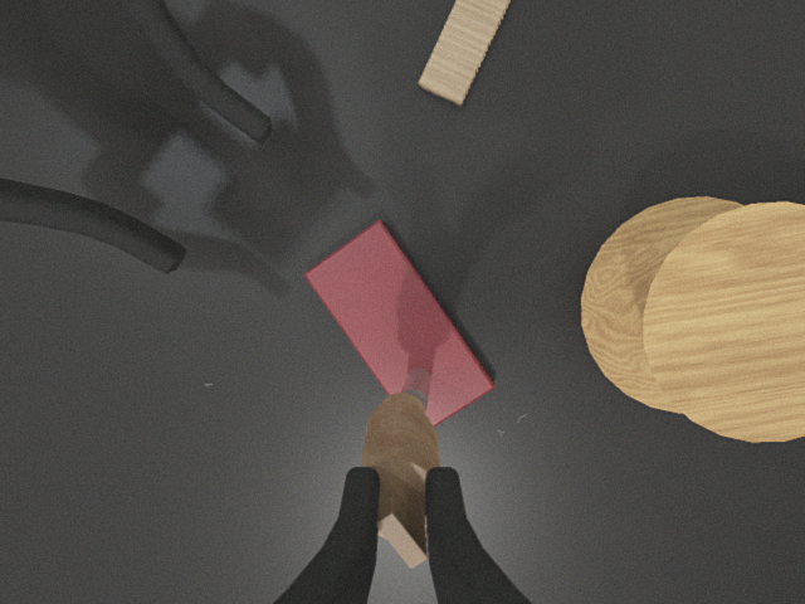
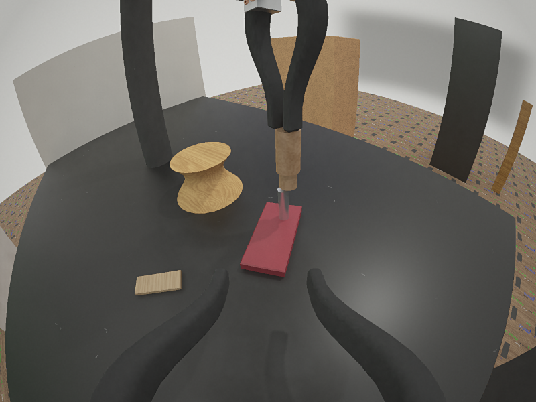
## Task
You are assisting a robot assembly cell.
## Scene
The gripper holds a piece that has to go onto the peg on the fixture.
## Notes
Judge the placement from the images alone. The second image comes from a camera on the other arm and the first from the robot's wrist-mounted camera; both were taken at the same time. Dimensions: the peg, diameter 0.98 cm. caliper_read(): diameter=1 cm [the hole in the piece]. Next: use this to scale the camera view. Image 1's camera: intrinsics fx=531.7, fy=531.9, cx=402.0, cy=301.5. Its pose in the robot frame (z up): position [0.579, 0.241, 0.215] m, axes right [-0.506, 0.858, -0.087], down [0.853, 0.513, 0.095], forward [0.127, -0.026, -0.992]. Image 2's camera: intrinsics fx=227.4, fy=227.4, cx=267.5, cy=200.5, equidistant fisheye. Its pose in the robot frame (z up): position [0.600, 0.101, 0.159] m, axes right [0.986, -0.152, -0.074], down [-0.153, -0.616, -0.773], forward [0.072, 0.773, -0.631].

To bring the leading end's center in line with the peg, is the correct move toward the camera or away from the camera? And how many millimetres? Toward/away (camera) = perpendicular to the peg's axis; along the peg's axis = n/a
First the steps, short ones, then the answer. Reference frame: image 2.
Image 2: leading end at (288,186), peg at (283,189)
Image 1: leading end at (401,414), peg at (412,403)
Let g be the gap along the axis, d the offset away from image 2's camera, and s the offset to the right in image 2
s ≈ 4.4 mm
In image 2 it looks 2.2 mm out along the axis: 0.8 g + 0.59 d - 0.01 s = 2.2
In image 1 it looks -2.7 mm across the axis (right is positive): 0.88 d - 0.48 s = -2.7
Solving: g = 3.3 mm, d = -0.7 mm
Answer: 0.7 mm away

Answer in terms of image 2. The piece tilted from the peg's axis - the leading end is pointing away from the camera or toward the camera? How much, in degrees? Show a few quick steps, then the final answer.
Leading end at (288,186)
30 mm back along its center line: (288,153)
If it were straight, that would be at (287,155)
The difference has a component of 2.5 px away from the camera
At about 0.59 px/mm, that's 2.5 / 0.59 = 4.2 mm
Its tail end leans asin(4.2 / 30) = 8° that way, so its leading end points toward the camera
Answer: 8° toward

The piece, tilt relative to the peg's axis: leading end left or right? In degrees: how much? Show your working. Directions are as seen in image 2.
Leading end at (288,186)
30 mm back along its center line: (288,153)
If it were straight, that would be at (287,155)
The difference has a component of 1.2 px right
At about 1.27 px/mm, that's 1.2 / 1.27 = 0.9 mm
Its tail end leans asin(0.9 / 30) = 2° that way, so its leading end points left
Answer: 2° left
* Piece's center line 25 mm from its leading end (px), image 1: (401,451)
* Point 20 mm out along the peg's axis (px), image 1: (408,422)
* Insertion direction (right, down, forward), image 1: [0.09, -0.10, 0.99]
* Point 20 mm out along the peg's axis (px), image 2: (282,169)
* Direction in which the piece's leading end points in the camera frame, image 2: [0.04, 0.86, 0.51]
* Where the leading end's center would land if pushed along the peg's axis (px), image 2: (288,189)
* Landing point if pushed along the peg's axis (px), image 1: (402,411)

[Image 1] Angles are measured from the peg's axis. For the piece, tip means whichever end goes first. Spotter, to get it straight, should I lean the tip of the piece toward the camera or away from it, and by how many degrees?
Away from the camera, 5°

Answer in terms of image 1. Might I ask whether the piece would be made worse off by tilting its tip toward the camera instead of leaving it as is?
Yes
